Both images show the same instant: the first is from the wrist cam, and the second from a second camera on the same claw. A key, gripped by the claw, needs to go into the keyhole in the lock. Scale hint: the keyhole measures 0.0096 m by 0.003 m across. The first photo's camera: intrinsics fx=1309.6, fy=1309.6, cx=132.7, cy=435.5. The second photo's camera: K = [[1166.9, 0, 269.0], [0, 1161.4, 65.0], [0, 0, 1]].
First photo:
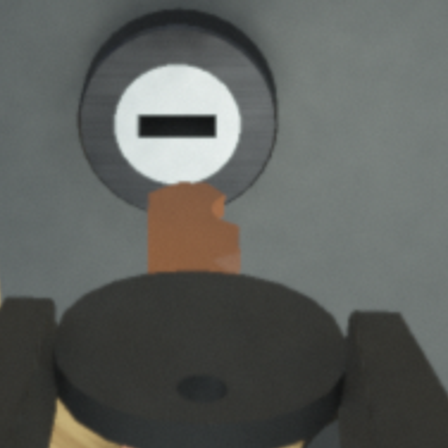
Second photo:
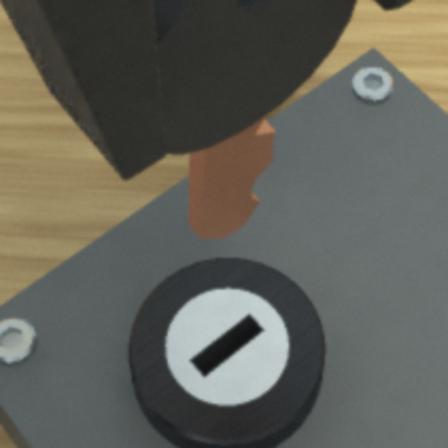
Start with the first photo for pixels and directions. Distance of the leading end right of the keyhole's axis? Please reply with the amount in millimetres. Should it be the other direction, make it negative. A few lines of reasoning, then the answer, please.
Leading end at (191, 192), keyhole at (177, 126)
Gap along the axis ≈ 24.4 mm
Pushed straight in, it lands at (197, 103)
Its miss has a component of 18.3 px right
Scale that way ≈ 8.41 px/mm
Offset = 18.3 / 8.41 = 2.2 mm
So: 2.2
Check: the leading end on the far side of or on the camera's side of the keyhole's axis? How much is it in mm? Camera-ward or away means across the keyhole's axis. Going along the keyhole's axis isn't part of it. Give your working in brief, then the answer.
The first photo: leading end at (191, 192), keyhole at (177, 126)
The second photo: leading end at (228, 223), keyhole at (227, 345)
Let g be the gap along the axis, d the offset away from the first photo's camera, and s the offset to the right in the first photo
s ≈ 2.2 mm
In the first photo it looks 6.5 mm out along the axis: 0.38 g + 0.93 d - 0.02 s = 6.5
In the second photo it looks 12.6 mm out along the axis: 0.38 g - 0.76 d + 0.52 s = 12.6
Solving: g = 24.3 mm, d = -2.9 mm
So: 2.9 mm to the camera's side
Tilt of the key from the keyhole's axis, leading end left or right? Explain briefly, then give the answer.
Leading end at (191, 192)
30 mm back along its center line: (198, 344)
If it were straight, that would be at (182, 343)
The difference has a component of 16.6 px right
At about 11.85 px/mm, that's 16.6 / 11.85 = 1.4 mm
Its back end leans asin(1.4 / 30) = 3° that way, so its leading end points left
So: Left
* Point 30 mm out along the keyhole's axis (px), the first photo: (166, 240)
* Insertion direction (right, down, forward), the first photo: [0.06, -0.58, 0.81]
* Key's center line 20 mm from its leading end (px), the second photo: (236, 116)
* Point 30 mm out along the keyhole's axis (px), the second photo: (226, 229)
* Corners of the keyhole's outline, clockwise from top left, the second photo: (188, 360), (249, 313), (265, 330), (204, 378)
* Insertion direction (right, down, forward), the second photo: [-0.03, 0.58, 0.81]
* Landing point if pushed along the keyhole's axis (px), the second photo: (228, 317)
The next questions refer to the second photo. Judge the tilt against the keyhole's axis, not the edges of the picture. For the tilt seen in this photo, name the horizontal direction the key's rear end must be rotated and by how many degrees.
Left, 2°
